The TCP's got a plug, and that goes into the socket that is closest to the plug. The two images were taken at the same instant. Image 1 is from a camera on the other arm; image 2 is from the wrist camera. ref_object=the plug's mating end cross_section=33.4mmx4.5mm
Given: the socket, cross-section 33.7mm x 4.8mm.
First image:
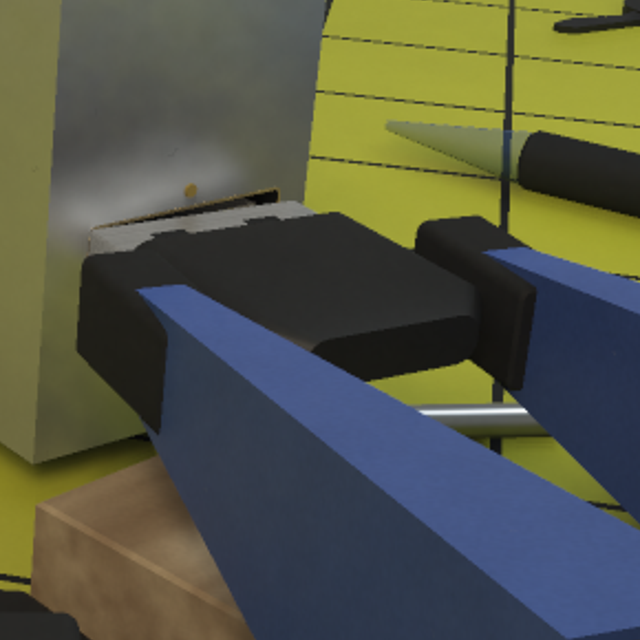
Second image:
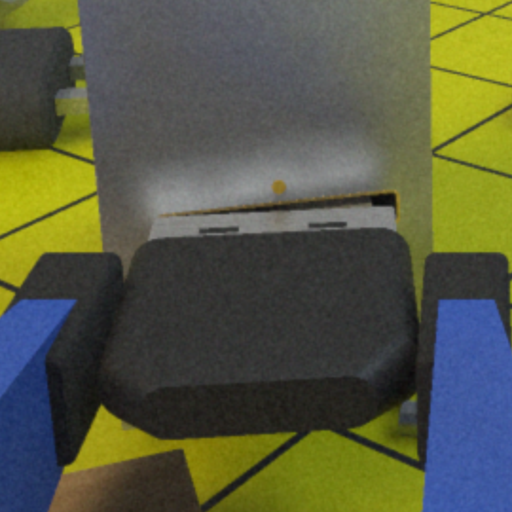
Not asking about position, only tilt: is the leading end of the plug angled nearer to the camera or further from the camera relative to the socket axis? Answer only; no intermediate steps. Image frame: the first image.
further
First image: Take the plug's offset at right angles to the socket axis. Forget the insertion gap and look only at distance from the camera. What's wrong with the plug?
Too close to the camera.
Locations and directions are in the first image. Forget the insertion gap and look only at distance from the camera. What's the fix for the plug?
Move it away from the camera.
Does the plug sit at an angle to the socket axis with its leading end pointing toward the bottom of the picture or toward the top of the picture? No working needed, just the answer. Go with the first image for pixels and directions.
up
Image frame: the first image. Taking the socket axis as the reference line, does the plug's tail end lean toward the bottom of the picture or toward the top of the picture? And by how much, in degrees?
down, 3°
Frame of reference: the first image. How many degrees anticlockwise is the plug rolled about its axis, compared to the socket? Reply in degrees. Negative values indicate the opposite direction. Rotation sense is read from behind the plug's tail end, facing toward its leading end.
0
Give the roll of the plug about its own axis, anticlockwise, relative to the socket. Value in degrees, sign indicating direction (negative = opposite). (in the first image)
0
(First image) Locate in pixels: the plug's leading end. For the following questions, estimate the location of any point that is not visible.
(193, 229)
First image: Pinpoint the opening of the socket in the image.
(186, 225)
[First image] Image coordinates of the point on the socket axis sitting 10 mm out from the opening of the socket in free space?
(234, 248)
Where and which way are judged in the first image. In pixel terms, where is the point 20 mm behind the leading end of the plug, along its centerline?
(275, 279)
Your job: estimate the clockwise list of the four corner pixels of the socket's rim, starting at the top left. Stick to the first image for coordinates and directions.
(92, 230), (278, 189), (275, 220), (89, 263)
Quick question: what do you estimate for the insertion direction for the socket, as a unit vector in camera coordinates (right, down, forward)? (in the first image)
[-0.56, -0.34, 0.76]
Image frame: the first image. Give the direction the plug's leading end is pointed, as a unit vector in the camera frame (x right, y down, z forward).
[-0.43, -0.35, 0.83]
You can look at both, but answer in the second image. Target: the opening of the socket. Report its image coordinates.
(280, 219)
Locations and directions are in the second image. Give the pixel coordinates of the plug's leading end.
(275, 225)
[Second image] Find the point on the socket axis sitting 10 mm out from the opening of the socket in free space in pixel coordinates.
(288, 252)
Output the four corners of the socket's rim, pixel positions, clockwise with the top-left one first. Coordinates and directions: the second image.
(157, 217), (396, 191), (397, 221), (160, 248)
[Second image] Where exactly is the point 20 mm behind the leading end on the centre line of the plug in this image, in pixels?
(269, 294)
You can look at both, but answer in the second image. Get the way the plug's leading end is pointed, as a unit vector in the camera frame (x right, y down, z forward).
[-0.10, -0.31, 0.95]
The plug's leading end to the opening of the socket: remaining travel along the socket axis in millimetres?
2.6 mm
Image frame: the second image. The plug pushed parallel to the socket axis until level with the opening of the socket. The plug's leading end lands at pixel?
(273, 217)
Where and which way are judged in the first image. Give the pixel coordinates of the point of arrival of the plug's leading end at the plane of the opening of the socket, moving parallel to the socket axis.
(181, 223)
